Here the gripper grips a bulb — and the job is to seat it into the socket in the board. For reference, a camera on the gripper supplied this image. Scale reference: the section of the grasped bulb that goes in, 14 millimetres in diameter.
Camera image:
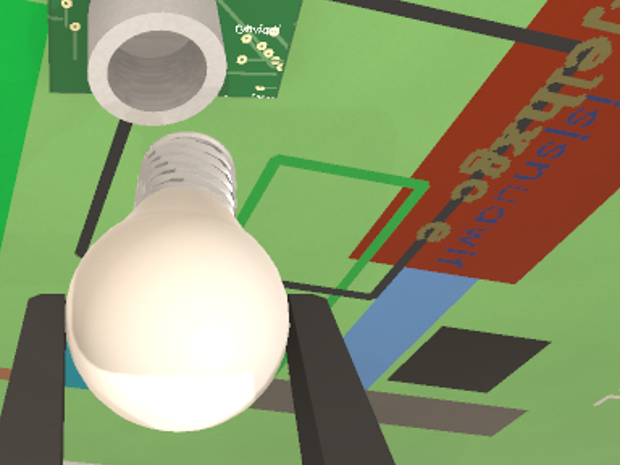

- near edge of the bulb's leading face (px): (185, 130)
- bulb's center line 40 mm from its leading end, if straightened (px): (215, 421)

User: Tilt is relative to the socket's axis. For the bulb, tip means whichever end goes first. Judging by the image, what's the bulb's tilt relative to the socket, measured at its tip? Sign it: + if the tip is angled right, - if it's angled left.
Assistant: 6.5°

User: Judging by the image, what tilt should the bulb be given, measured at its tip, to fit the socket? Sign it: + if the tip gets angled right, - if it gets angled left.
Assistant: -6.5°
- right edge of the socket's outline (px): (207, 66)
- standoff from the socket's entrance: 1.5 cm
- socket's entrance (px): (156, 73)
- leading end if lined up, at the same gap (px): (162, 138)

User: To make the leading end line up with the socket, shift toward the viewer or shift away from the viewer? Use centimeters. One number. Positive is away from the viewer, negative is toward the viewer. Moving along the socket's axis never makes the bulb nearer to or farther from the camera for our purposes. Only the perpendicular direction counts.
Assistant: -0.6
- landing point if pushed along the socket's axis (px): (180, 103)

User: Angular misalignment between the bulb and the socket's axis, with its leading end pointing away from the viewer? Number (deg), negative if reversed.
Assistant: 10.1

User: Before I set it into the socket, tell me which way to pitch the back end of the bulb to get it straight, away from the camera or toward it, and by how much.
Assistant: Away from the camera by 10.1°
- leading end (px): (187, 169)
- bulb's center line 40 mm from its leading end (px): (169, 386)
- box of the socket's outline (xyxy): [107, 30, 207, 111]
